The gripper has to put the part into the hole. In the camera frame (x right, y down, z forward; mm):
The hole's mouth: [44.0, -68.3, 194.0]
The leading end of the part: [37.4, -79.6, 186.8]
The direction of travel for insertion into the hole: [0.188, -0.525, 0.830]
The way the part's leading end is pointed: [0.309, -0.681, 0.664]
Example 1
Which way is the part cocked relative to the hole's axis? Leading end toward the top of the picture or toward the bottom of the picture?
up

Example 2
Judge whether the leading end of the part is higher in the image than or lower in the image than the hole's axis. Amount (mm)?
higher, 13.4 mm

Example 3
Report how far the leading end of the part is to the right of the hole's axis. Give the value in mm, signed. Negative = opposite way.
-6.5

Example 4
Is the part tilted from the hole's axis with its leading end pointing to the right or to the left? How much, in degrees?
right, 7.5°
